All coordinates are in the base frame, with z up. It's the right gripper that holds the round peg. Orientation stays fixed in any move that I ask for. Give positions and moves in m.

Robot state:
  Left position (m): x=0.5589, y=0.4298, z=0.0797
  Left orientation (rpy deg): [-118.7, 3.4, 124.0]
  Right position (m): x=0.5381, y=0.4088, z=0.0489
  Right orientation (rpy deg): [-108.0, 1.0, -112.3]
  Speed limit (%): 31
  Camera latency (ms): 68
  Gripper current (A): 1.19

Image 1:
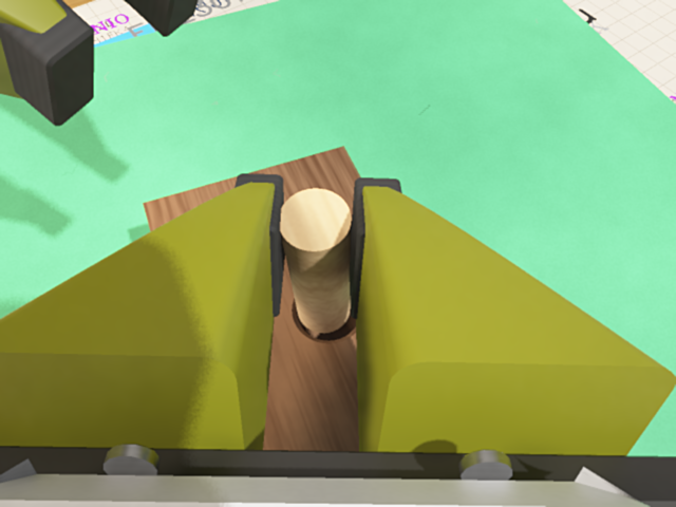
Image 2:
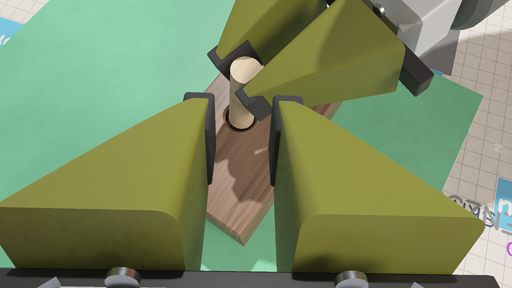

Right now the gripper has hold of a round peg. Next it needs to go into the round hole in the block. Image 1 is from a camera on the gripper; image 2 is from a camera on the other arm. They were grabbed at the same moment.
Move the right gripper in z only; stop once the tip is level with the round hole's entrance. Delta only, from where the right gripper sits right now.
x=0.0000, y=0.0000, z=-0.0007

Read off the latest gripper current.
1.19 A
